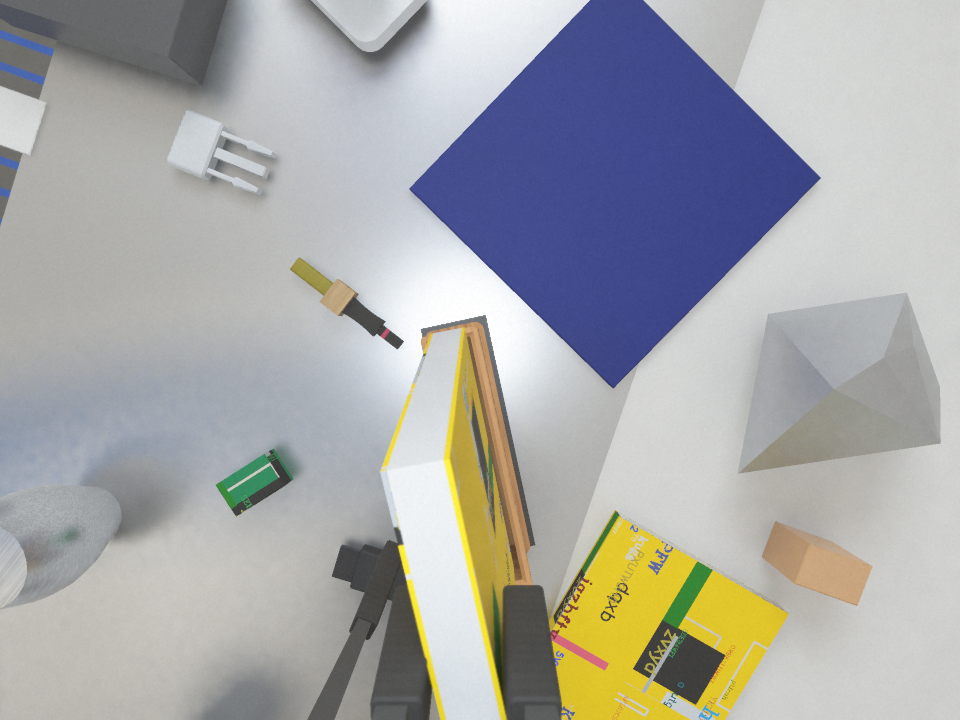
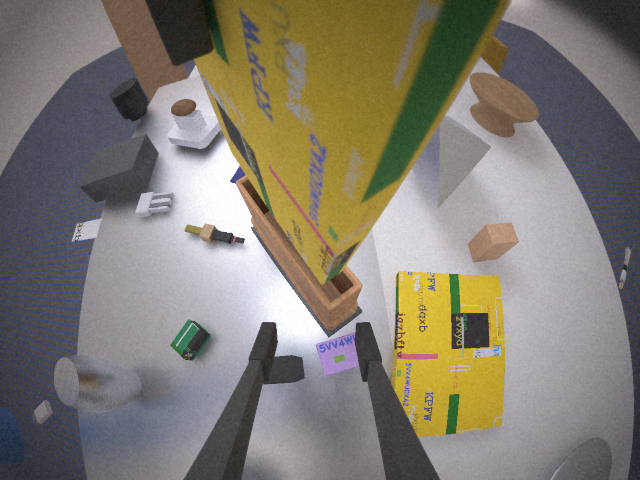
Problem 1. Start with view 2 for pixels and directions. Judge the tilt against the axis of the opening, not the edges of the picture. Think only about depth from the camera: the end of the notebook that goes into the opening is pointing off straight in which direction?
Away from the camera
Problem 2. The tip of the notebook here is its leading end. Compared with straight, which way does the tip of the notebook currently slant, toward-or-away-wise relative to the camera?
Away from the camera
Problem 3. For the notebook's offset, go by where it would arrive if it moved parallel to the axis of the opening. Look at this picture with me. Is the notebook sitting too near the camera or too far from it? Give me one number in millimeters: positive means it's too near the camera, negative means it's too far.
-5.2 mm
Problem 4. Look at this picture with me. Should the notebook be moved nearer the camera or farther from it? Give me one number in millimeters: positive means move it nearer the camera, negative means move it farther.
+5.2 mm
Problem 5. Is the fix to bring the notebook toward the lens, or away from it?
Toward the lens, 5.2 mm.
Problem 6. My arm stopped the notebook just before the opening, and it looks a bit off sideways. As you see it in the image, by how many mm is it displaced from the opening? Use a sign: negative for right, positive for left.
+1.6 mm
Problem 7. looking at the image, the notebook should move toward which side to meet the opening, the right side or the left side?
the right side
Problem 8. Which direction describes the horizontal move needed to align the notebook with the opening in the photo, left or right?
Right
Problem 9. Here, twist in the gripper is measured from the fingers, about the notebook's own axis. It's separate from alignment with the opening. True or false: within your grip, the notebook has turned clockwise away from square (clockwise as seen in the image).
False
